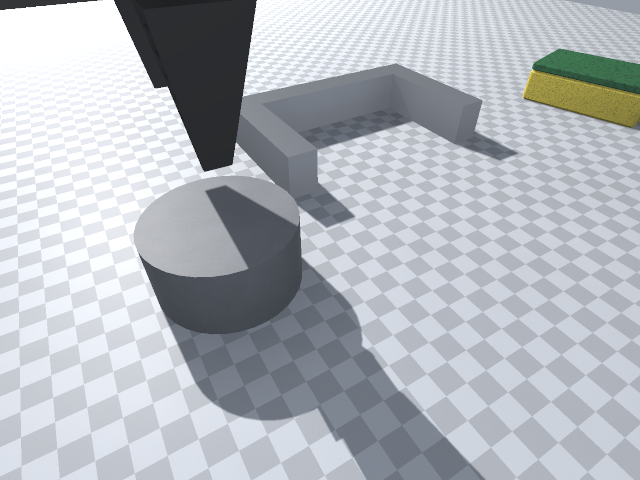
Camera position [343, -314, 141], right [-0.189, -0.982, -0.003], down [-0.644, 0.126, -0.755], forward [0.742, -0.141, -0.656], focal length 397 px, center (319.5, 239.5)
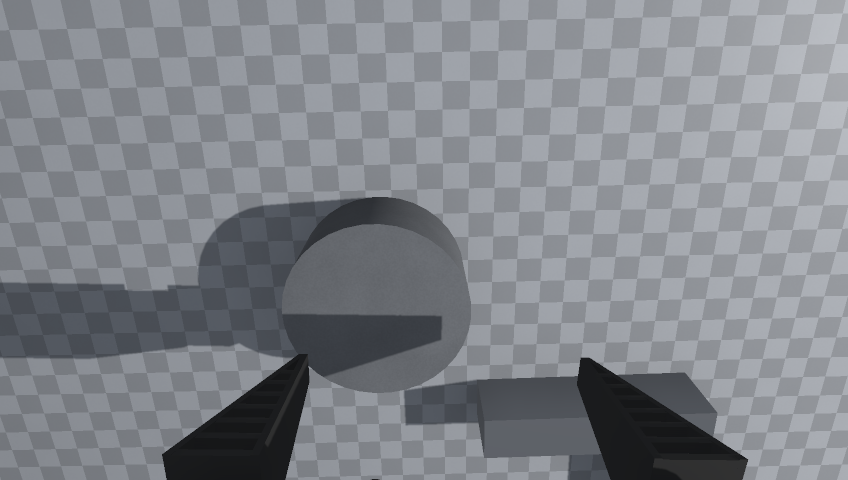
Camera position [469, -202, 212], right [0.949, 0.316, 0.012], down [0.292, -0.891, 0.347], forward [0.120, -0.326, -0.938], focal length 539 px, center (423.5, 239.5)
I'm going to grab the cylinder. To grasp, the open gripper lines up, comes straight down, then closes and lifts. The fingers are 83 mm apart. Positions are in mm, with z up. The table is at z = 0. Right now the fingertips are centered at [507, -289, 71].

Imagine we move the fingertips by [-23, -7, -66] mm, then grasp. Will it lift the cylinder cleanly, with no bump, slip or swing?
Yes.

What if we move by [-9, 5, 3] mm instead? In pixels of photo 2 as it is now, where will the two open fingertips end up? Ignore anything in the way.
[280, 350] and [560, 353]

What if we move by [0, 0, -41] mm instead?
[329, 306] and [548, 309]
